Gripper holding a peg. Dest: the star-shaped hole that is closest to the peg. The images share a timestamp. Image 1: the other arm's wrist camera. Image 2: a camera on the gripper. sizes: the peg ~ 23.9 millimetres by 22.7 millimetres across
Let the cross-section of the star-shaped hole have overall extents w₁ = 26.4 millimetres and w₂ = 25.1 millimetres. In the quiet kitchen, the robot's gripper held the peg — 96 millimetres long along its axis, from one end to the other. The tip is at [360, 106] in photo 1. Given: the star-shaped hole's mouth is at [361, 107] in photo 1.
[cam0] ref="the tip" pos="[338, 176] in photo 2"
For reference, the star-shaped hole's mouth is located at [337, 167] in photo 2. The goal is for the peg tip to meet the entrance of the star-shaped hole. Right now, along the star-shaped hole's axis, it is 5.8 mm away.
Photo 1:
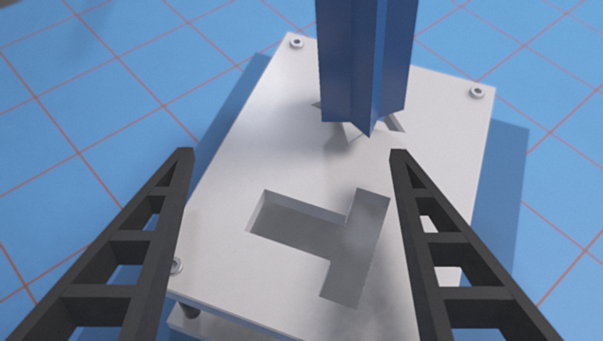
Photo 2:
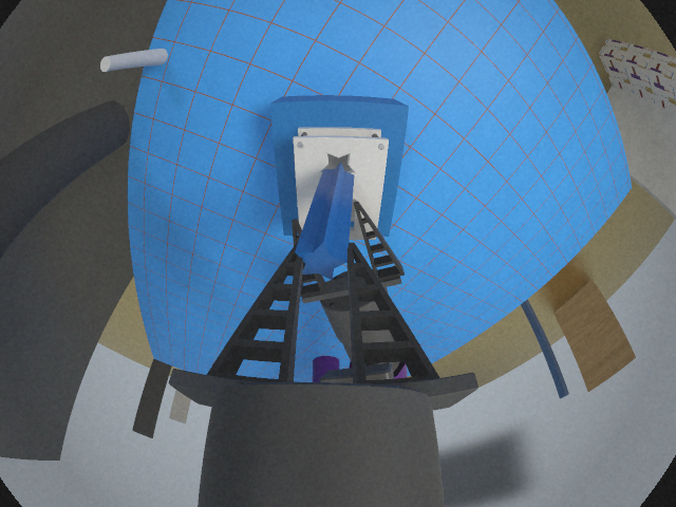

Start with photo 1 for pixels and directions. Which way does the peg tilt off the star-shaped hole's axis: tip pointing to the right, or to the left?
Right

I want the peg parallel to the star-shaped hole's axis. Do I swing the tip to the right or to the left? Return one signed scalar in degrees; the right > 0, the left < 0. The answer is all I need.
-6

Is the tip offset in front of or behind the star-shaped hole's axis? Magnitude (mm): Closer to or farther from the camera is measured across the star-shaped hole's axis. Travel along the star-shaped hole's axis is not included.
In front, 5.0 mm

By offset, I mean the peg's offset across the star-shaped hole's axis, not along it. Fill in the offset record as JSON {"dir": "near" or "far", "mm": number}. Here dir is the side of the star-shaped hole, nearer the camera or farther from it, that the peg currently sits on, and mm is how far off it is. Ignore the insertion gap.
{"dir": "near", "mm": 5.0}

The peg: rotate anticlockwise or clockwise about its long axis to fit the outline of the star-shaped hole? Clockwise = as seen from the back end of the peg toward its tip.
Clockwise
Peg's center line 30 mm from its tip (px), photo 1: [363, 19]
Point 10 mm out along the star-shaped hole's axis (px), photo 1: [366, 84]
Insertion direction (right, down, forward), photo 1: [-0.04, 0.57, 0.82]
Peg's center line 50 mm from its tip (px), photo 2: [330, 210]
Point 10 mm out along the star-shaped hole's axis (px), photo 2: [338, 172]
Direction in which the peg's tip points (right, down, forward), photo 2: [0.11, -0.66, 0.74]
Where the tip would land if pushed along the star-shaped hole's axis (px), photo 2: [337, 173]
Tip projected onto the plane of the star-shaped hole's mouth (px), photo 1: [357, 119]
